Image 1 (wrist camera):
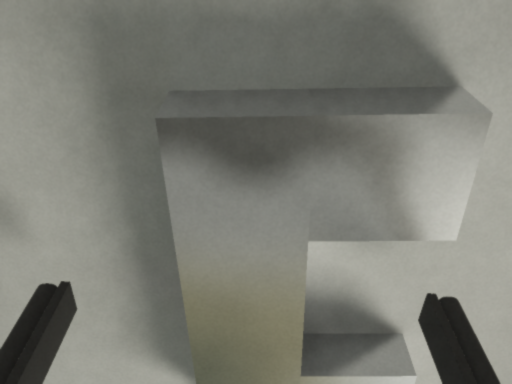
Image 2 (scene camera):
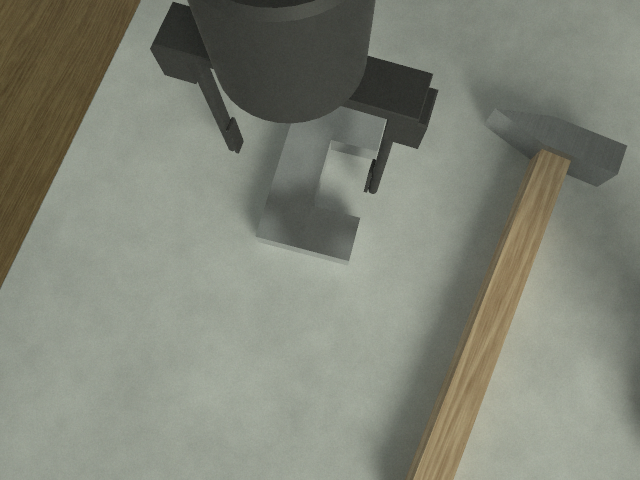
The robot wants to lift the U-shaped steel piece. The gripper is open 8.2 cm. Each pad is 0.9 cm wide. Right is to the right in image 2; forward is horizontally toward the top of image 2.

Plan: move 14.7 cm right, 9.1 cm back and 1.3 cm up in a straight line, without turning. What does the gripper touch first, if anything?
The U-shaped steel piece
